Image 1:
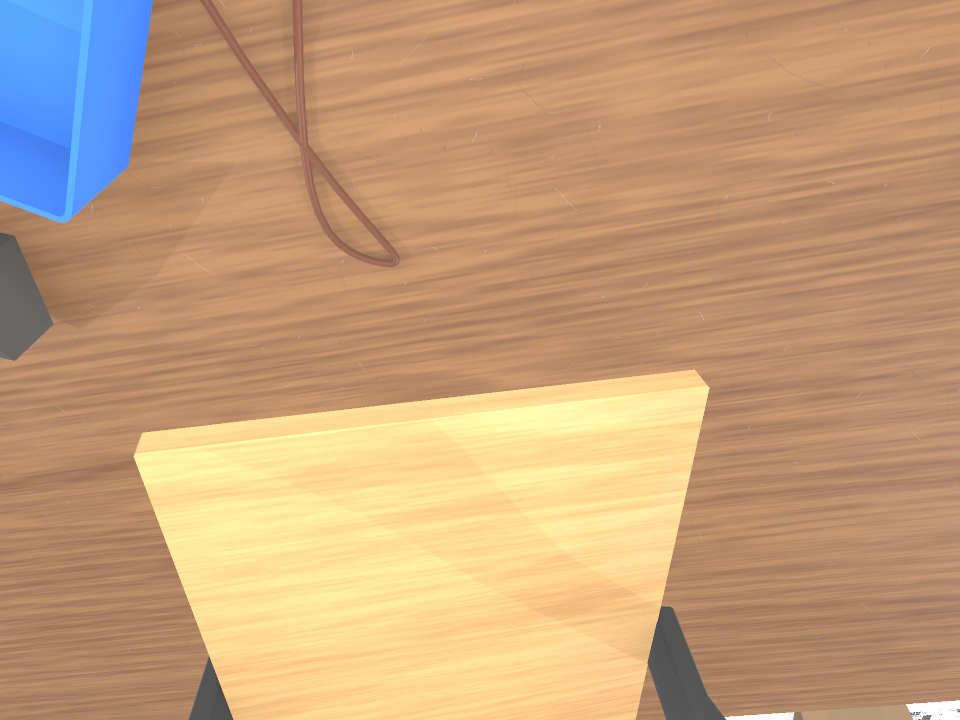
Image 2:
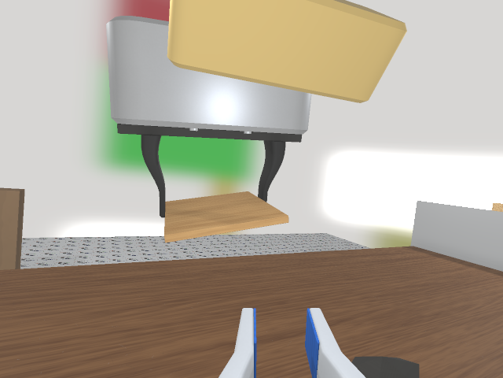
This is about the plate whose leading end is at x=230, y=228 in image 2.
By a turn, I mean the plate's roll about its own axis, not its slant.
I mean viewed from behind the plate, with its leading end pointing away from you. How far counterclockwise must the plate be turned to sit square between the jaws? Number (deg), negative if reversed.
6
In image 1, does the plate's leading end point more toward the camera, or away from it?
Toward
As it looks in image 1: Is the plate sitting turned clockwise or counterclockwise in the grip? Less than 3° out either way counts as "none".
Counterclockwise
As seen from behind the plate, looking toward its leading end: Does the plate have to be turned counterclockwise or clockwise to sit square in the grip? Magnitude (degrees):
6° counterclockwise
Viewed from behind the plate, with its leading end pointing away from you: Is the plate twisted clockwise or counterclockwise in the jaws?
Clockwise
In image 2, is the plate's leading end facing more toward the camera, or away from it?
Toward
